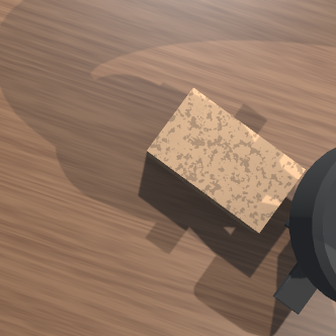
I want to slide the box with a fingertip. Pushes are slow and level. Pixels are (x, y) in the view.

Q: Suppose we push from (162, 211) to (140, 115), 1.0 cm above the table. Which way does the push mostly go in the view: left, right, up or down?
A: up

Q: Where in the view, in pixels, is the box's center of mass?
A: (223, 161)

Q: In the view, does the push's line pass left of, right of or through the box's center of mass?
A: Left of it

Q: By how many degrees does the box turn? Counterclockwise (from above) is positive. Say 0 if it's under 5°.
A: -25
